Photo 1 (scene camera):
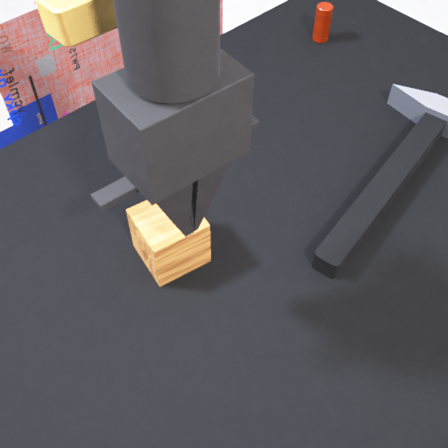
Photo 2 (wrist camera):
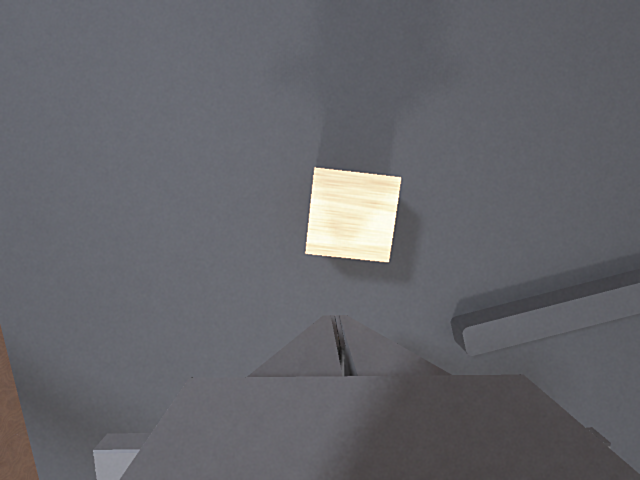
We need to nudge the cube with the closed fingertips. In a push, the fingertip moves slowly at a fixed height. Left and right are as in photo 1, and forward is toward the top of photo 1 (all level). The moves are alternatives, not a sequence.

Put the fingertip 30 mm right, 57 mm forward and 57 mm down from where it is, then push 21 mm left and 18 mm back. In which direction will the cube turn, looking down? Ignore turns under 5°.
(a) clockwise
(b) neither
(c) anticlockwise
a

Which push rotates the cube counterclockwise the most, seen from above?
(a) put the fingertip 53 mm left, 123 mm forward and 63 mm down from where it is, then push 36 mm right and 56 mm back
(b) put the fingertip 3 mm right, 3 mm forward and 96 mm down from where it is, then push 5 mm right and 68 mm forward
(b)

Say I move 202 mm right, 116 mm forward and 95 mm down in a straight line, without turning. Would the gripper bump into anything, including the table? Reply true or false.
true

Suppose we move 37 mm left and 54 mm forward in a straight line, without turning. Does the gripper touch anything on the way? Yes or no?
No

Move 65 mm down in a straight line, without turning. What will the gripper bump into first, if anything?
Nothing

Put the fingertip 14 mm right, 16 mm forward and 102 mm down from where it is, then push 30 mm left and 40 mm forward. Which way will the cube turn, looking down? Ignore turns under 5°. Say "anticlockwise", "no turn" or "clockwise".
anticlockwise

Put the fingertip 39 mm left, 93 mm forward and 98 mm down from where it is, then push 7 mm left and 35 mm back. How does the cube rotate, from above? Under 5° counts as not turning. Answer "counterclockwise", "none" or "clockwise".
counterclockwise
